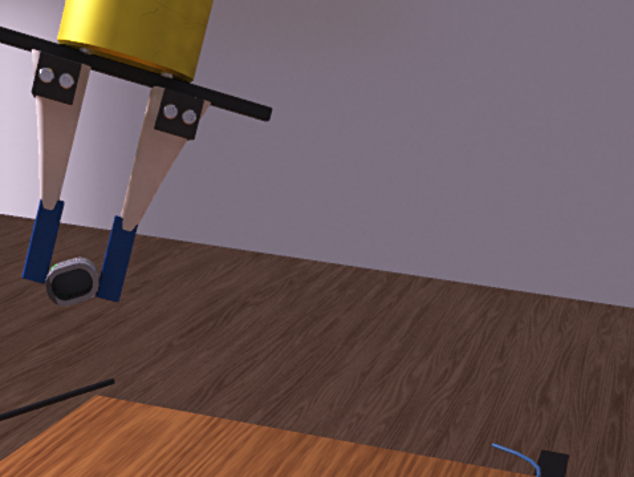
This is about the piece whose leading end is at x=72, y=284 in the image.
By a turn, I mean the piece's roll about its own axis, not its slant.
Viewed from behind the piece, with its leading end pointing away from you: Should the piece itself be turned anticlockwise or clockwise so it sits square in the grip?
Anticlockwise
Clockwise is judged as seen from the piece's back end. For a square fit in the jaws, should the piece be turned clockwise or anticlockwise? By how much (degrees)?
Anticlockwise, 31 deg
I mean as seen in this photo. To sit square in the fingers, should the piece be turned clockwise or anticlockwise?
Clockwise
